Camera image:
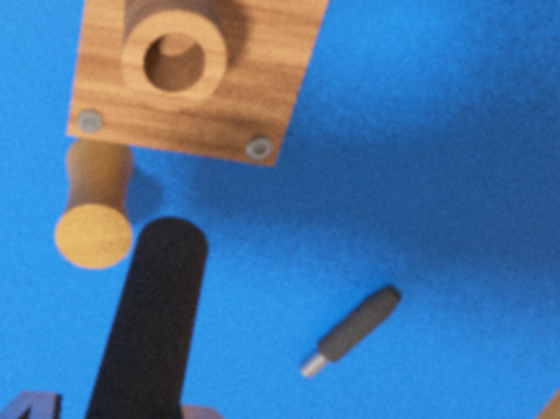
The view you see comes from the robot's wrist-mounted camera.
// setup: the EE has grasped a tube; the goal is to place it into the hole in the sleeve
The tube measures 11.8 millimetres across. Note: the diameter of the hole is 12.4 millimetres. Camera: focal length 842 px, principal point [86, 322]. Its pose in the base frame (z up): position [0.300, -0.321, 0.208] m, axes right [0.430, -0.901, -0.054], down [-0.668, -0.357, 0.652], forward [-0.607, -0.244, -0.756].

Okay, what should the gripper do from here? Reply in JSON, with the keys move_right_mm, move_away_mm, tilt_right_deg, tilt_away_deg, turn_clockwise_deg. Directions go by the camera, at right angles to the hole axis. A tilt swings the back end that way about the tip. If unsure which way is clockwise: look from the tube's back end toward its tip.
{"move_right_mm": 1.9, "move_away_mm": -10.4, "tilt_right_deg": 9, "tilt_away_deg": 0, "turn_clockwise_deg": 0}

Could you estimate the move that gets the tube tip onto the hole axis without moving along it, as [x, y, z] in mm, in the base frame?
[9.9, 3.9, 0.0]

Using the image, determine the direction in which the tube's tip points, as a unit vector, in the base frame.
[0.09, -0.14, -0.99]

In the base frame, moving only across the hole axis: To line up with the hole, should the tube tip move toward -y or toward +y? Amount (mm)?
3.9 mm +y
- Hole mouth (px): [174, 63]
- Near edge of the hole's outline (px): [172, 32]
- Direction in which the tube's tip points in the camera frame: [0.21, -0.65, 0.73]
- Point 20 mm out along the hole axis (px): [176, 110]
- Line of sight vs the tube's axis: 37°
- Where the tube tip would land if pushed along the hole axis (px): [167, 113]
